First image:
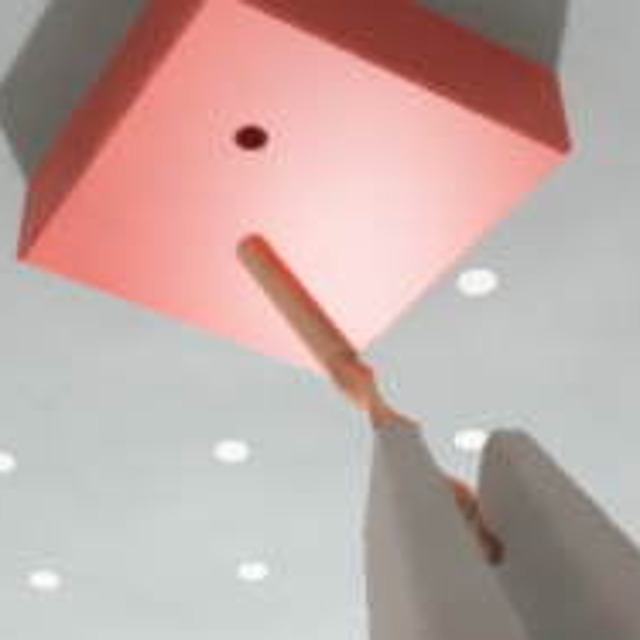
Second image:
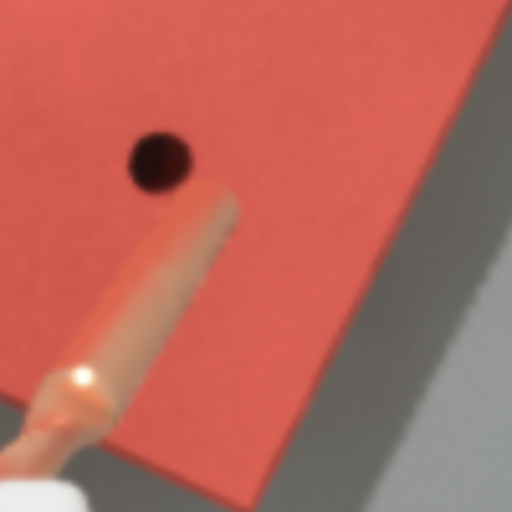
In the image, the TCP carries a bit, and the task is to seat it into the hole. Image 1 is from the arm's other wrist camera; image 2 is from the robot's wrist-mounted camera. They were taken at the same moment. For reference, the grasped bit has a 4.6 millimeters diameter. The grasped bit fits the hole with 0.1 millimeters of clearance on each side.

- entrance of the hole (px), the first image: [251, 138]
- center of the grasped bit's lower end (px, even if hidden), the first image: [249, 247]
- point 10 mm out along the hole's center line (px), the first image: [250, 187]
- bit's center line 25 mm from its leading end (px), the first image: [328, 345]
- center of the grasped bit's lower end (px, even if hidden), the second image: [206, 209]
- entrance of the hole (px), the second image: [161, 165]
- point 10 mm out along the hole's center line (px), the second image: [178, 173]
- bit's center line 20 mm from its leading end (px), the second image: [121, 339]
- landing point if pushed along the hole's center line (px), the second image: [163, 185]
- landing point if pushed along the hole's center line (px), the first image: [250, 130]

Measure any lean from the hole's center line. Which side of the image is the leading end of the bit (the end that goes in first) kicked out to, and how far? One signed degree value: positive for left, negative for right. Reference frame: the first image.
22.4°

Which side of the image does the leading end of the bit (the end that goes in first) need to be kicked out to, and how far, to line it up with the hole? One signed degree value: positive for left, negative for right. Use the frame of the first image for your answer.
-22.4°

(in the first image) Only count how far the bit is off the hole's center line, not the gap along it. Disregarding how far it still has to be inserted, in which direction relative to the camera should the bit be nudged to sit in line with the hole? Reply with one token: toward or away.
away

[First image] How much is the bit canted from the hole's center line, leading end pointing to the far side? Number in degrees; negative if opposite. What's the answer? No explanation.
16.9

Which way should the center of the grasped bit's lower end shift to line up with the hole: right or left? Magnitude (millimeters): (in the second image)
0.2 mm left

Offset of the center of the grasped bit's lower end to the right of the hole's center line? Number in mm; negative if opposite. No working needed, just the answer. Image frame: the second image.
0.2
